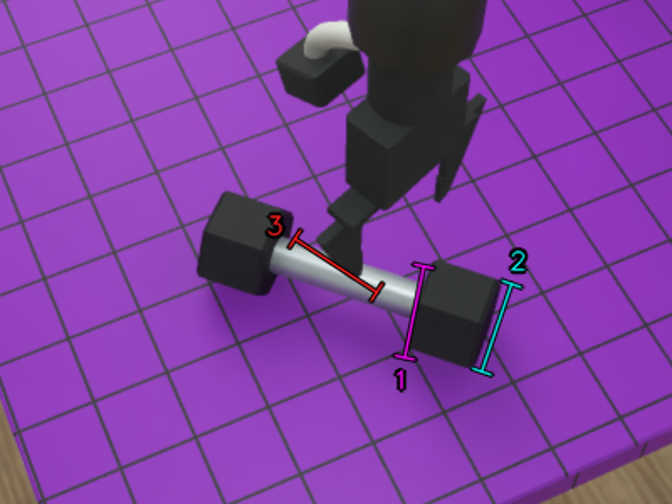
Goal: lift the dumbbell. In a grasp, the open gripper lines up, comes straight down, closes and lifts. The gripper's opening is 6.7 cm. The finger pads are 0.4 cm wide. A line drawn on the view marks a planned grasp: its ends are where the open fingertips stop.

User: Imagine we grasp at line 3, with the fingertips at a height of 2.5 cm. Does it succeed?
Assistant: No.
